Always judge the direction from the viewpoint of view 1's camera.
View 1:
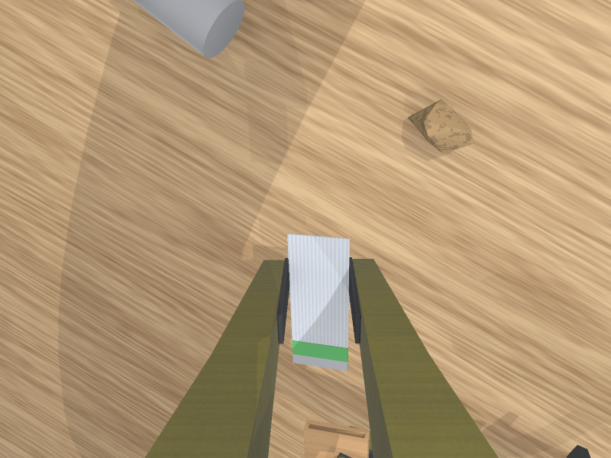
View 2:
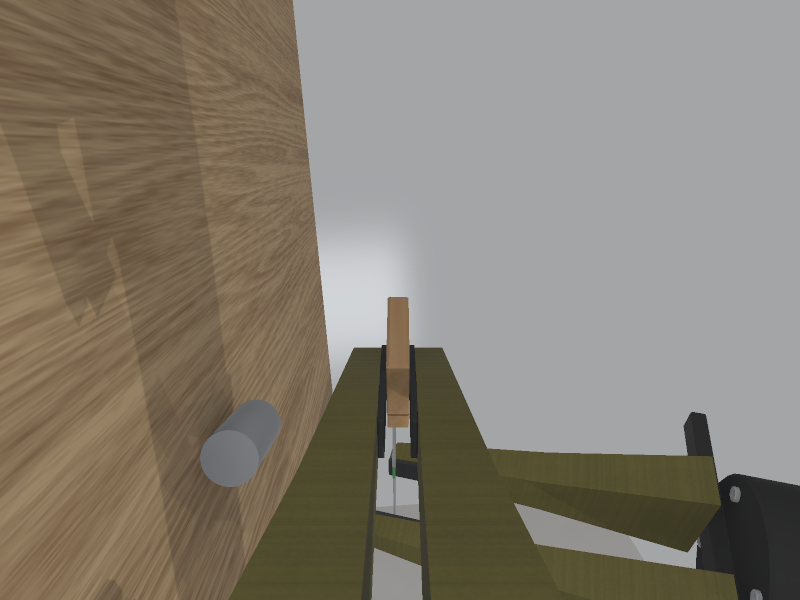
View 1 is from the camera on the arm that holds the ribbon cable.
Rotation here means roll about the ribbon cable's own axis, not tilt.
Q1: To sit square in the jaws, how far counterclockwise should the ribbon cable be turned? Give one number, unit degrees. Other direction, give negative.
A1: 13
